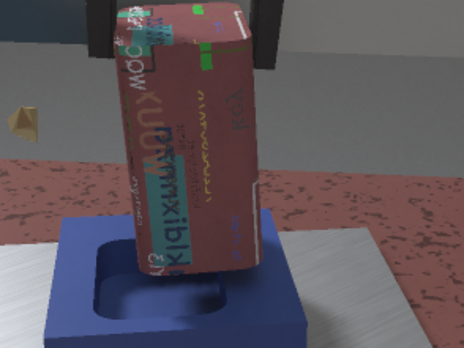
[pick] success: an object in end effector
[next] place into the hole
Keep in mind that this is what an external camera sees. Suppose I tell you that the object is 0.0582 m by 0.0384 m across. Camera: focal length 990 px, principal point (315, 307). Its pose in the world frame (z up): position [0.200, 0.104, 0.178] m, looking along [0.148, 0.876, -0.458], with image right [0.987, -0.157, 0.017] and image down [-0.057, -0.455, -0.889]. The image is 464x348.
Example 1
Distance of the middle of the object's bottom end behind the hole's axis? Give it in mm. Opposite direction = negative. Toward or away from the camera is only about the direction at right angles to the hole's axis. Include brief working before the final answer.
Leading end at (198, 235), hole at (158, 274)
Gap along the axis ≈ 9.6 mm
Pushed straight in, it lands at (199, 261)
Its miss has a component of 10.6 px away from the viewer
Scale that way ≈ 1.27 px/mm
Offset = 10.6 / 1.27 = 8.3 mm
So: 8.3

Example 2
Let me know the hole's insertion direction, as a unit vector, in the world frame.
[0.00, 0.00, -1.00]

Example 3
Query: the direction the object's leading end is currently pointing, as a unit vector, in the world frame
[0.04, 0.00, -1.00]

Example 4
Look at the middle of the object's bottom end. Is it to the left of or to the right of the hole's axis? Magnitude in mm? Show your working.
Leading end at (198, 235), hole at (158, 274)
Gap along the axis ≈ 9.6 mm
Pushed straight in, it lands at (199, 261)
Its miss has a component of 41.2 px to the right
Scale that way ≈ 3.06 px/mm
Offset = 41.2 / 3.06 = 13.5 mm
So: 13.5 mm right

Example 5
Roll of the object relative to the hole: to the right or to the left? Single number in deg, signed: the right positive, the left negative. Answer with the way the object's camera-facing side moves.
-1

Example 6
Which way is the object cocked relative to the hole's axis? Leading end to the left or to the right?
Right

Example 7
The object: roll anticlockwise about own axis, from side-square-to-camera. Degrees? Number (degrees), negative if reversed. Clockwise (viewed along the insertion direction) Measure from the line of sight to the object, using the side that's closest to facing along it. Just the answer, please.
1

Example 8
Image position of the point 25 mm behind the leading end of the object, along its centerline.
(192, 163)

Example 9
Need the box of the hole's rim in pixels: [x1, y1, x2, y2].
[91, 234, 229, 321]

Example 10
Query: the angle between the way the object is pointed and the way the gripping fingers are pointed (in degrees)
8

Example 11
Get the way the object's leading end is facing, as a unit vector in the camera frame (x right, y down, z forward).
[0.02, 0.89, 0.46]

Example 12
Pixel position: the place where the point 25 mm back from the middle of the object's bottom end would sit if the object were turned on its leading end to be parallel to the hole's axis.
(195, 163)
